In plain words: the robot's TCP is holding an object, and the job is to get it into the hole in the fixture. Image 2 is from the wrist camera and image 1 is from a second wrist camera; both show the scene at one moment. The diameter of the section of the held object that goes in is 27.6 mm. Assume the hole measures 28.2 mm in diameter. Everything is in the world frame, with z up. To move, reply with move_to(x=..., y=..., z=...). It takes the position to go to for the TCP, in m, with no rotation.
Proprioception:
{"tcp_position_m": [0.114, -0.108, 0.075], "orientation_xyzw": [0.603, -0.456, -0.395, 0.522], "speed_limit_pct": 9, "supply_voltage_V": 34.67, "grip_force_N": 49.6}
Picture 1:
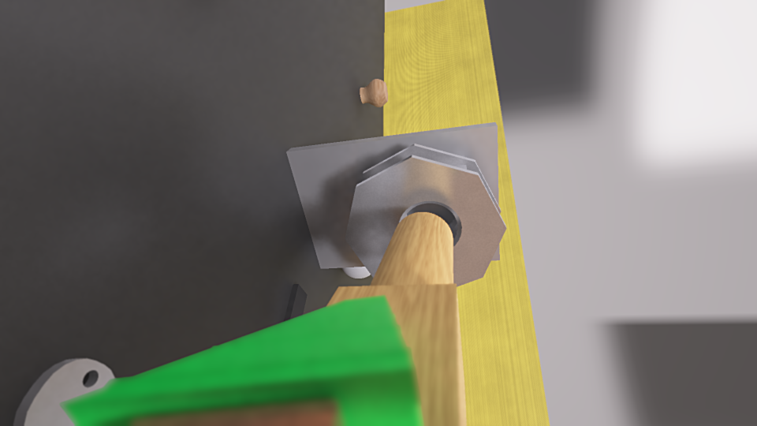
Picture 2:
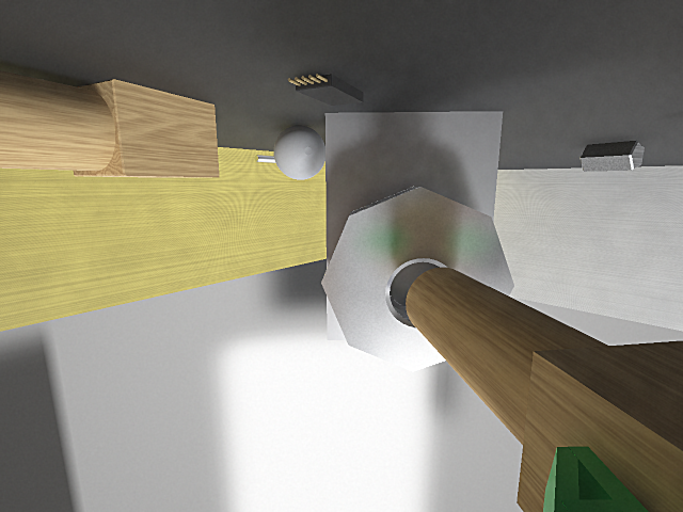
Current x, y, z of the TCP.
[0.114, -0.108, 0.075]

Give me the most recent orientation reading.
[0.603, -0.456, -0.395, 0.522]
